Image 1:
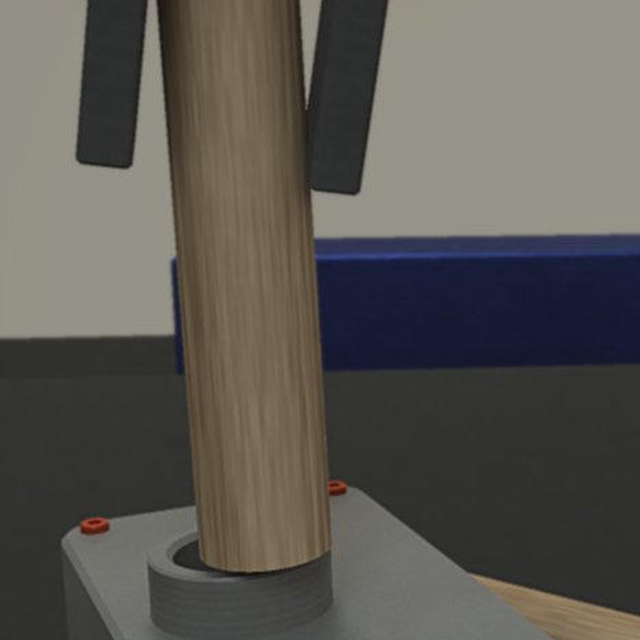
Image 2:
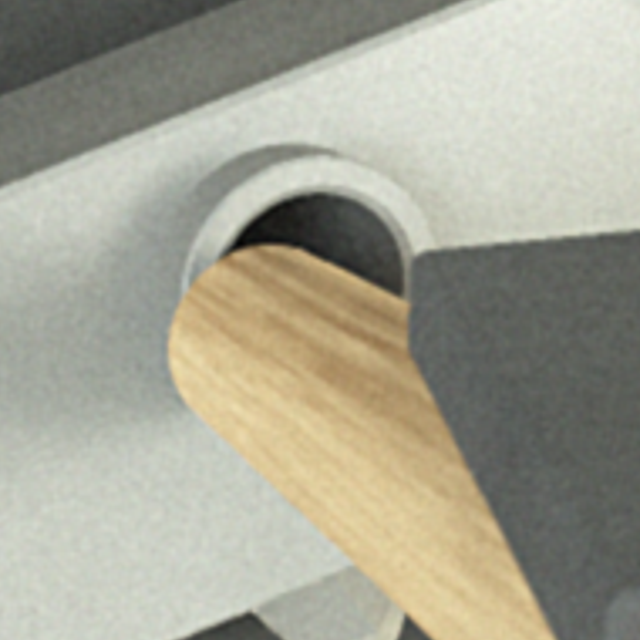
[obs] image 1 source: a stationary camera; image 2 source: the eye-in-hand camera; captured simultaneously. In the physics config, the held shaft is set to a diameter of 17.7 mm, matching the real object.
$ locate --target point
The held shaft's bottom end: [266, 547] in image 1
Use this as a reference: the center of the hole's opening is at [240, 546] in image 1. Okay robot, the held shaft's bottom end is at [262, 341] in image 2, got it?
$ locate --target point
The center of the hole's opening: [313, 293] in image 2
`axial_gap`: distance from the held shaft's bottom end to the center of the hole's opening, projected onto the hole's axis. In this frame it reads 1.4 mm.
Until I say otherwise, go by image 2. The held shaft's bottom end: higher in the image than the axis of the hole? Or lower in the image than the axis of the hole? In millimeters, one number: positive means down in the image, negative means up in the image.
4
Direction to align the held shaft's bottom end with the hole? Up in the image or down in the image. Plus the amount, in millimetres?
up, 4 mm
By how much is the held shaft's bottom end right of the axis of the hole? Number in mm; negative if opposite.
-5
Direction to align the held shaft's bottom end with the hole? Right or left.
right
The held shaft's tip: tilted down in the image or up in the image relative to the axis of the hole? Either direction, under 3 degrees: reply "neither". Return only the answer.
neither
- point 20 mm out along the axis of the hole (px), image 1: [233, 408]
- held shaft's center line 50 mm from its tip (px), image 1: [241, 184]
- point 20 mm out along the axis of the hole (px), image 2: [404, 348]
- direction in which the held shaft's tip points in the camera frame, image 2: [-0.15, -0.30, 0.94]
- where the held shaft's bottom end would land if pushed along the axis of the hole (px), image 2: [257, 338]
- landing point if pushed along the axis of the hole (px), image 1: [267, 557]
